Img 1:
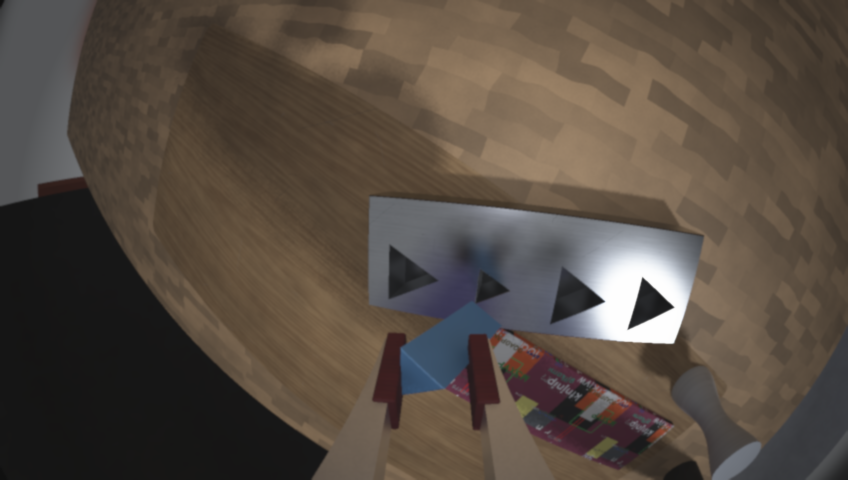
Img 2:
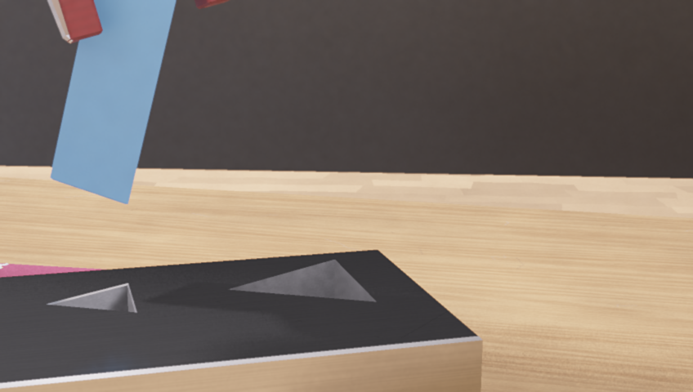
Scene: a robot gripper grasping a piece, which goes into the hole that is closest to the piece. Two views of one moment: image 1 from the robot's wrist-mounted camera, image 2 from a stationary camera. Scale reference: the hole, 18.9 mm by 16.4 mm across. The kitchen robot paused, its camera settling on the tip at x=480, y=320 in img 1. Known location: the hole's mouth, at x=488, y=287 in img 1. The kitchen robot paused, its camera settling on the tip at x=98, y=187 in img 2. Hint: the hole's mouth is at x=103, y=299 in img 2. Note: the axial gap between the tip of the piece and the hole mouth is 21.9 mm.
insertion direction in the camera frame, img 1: [0.26, -0.21, 0.94]
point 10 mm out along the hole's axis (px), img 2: x=101, y=252
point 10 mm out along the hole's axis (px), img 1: x=486, y=295
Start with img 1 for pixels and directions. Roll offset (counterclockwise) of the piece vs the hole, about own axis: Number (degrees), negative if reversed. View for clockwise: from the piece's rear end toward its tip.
2
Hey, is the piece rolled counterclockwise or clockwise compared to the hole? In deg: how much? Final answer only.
2° counterclockwise
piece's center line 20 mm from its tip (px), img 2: x=119, y=95
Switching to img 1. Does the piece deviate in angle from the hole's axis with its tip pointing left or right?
right
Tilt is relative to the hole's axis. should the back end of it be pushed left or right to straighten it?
right
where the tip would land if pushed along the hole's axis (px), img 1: x=485, y=301
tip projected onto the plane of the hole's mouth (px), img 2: x=103, y=288
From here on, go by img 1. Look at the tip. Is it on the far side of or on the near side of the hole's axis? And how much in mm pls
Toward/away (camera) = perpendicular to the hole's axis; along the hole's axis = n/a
7 mm to the far side
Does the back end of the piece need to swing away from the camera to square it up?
Yes
